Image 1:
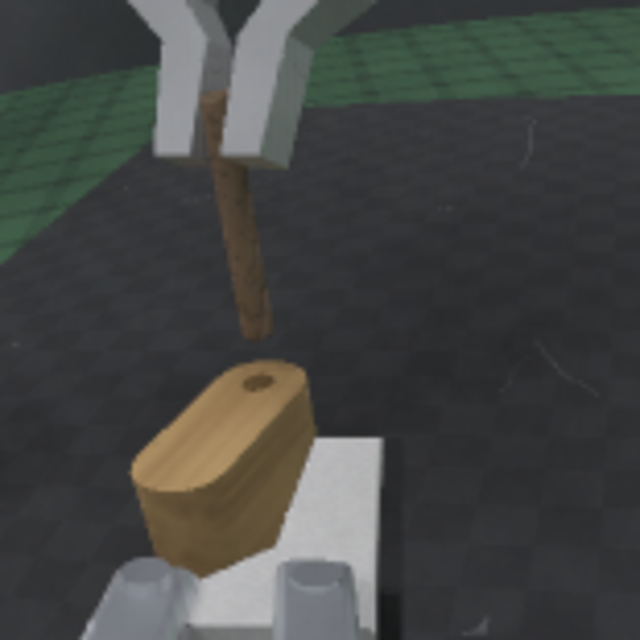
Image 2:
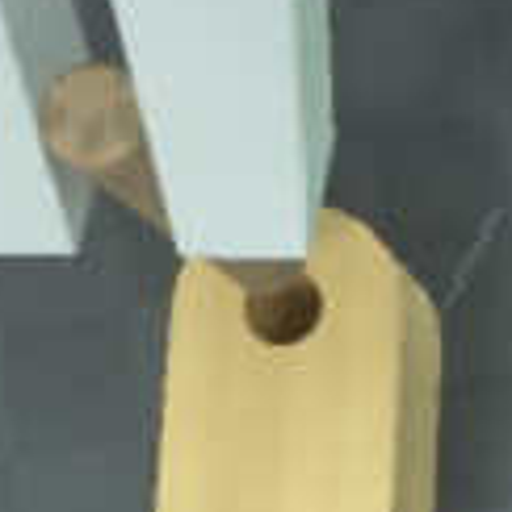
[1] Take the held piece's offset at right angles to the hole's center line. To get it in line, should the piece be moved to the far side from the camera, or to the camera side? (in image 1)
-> To the camera side, 1.6 mm.

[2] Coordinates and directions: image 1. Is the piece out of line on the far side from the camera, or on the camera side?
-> On the far side from the camera, 1.6 mm.

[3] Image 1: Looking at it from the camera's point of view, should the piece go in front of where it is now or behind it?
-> front

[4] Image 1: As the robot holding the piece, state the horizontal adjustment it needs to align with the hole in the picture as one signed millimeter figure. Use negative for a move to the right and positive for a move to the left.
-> +1.8 mm

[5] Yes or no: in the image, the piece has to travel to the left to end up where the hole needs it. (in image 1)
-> Yes

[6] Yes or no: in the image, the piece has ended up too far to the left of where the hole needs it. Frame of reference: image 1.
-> No
